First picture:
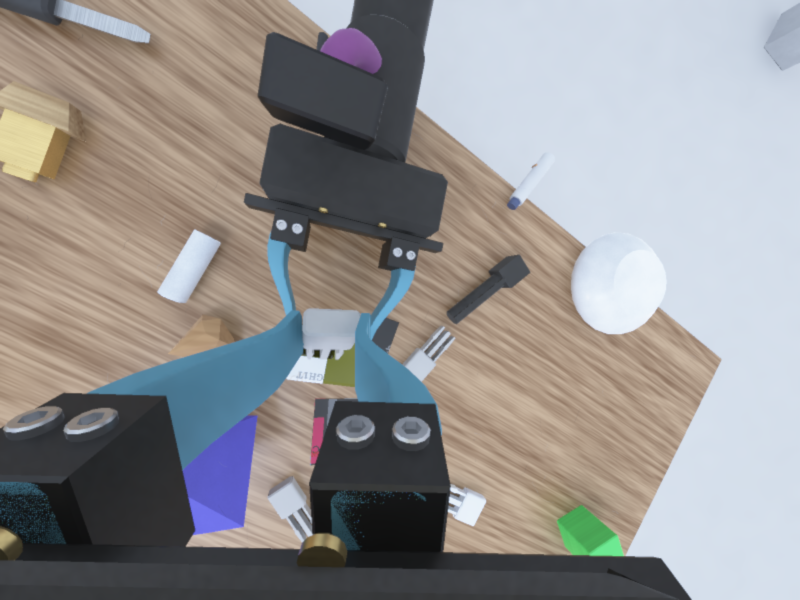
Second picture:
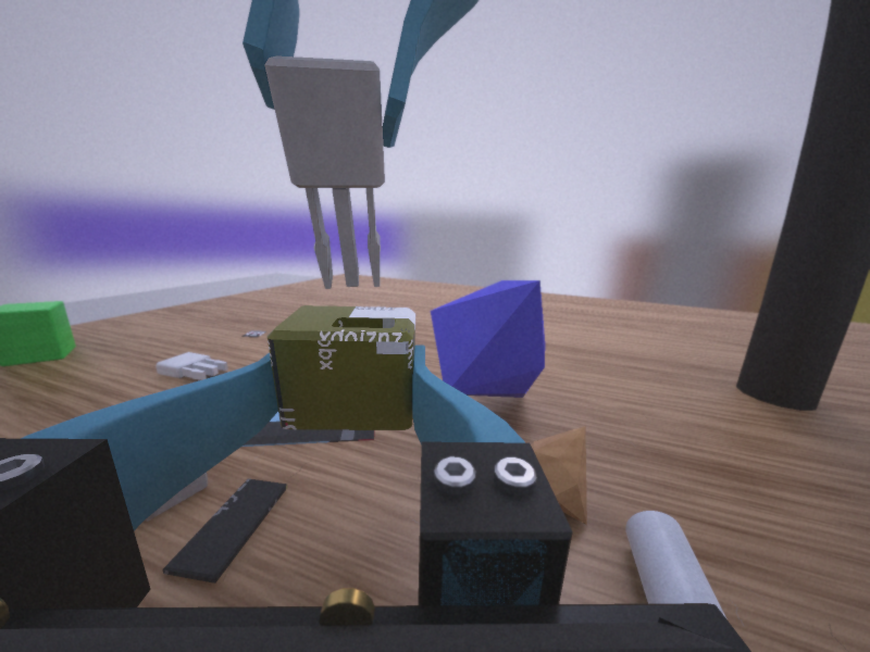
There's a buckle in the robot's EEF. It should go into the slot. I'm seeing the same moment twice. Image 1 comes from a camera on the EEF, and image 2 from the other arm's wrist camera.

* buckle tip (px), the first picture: (323, 352)
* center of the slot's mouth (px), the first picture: (317, 348)
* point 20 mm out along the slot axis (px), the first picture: (317, 354)
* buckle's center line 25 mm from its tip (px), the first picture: (327, 339)
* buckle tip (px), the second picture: (353, 280)
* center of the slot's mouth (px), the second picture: (364, 322)
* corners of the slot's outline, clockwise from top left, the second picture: (337, 317), (396, 318), (393, 328), (330, 327)
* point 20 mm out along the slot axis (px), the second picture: (361, 256)
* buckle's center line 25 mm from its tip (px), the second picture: (341, 193)
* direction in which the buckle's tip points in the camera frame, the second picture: [-0.05, 0.76, 0.65]
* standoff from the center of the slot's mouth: 13.0 mm
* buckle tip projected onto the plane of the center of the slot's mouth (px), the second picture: (355, 323)
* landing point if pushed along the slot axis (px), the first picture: (323, 348)
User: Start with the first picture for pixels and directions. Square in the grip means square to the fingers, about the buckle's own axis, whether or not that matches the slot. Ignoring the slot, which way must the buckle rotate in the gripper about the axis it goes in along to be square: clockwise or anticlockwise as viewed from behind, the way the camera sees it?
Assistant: clockwise
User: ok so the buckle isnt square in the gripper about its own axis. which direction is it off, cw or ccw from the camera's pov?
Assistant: ccw
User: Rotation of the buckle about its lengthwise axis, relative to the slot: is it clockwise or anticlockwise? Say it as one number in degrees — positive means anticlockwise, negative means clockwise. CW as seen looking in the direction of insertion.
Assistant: 8
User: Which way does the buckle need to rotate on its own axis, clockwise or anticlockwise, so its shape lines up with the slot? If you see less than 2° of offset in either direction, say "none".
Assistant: clockwise
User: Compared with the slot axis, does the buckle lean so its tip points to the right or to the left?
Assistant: left
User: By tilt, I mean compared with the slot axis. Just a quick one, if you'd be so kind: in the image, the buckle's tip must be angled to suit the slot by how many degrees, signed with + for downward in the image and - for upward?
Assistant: -20°
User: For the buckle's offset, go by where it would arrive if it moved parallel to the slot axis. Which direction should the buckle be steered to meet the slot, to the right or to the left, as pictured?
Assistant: It should be steered to the left.
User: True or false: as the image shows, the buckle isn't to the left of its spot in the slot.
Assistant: True
